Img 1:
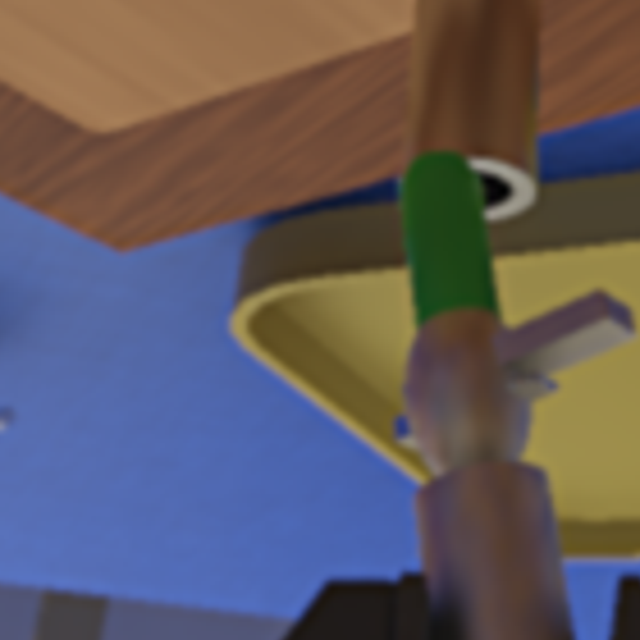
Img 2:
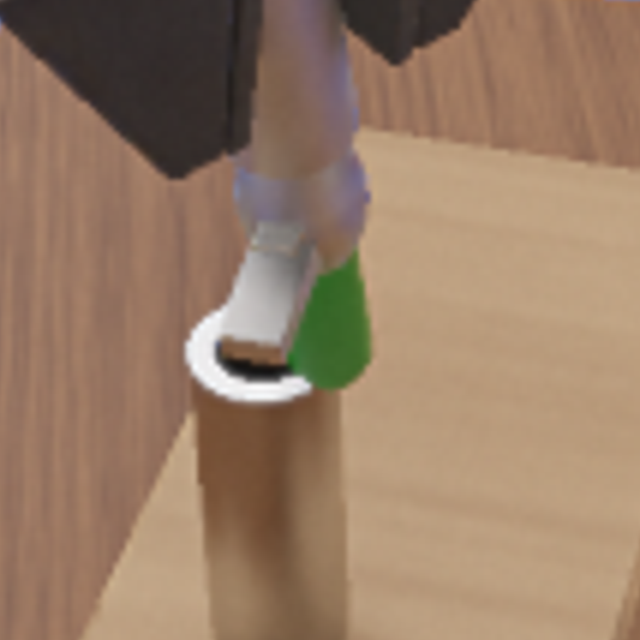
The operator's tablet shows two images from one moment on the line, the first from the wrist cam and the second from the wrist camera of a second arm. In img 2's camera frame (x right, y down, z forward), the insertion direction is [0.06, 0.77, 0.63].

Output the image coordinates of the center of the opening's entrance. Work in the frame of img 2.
(263, 348)

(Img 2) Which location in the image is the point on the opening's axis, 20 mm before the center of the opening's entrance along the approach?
(249, 113)

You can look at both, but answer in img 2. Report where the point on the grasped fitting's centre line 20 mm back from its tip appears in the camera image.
(297, 168)

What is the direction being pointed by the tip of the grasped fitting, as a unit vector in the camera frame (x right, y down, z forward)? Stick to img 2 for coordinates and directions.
[0.15, 0.64, 0.75]

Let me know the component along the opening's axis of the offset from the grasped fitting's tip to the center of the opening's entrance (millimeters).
1

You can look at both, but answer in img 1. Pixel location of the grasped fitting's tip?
(437, 166)

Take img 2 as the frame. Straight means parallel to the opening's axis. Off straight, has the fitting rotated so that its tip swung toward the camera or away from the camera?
Away from the camera

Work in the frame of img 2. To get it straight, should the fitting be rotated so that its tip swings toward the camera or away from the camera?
Toward the camera

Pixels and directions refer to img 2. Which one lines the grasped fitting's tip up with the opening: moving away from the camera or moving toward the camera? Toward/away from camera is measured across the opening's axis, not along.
Away

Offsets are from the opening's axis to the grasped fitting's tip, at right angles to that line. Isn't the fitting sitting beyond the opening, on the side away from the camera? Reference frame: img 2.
No

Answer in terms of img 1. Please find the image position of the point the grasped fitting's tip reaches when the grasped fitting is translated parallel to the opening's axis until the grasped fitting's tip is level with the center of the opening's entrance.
(437, 159)

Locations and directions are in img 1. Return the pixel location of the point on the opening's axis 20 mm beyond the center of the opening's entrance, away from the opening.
(452, 458)

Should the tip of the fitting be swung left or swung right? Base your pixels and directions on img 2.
It should be swung left.

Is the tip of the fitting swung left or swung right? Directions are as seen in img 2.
It's swung right.

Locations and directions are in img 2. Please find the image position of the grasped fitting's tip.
(333, 364)

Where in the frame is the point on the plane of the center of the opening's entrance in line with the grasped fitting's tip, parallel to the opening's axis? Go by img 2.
(333, 371)

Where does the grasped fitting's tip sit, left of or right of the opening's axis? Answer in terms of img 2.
Right

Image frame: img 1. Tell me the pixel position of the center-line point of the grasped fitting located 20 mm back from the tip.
(473, 430)

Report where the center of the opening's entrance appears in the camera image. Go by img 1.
(467, 190)

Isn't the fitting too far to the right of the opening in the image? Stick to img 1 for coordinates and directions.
No

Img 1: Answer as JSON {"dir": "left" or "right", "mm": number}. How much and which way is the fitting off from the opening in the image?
{"dir": "left", "mm": 2}
